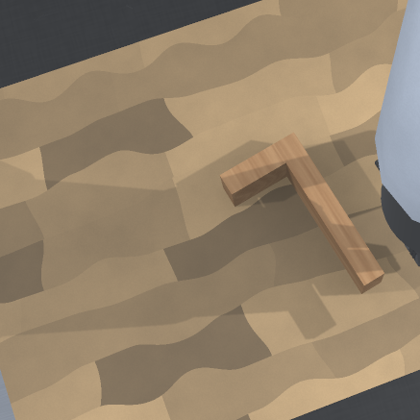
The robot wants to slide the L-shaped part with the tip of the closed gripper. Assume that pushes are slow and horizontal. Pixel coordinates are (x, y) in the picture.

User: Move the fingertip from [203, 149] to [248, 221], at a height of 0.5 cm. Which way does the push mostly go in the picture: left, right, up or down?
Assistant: down

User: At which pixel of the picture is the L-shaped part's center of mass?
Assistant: [307, 203]

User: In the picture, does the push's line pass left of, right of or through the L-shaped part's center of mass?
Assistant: Left of it

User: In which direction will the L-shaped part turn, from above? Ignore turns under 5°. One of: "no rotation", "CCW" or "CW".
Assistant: CCW
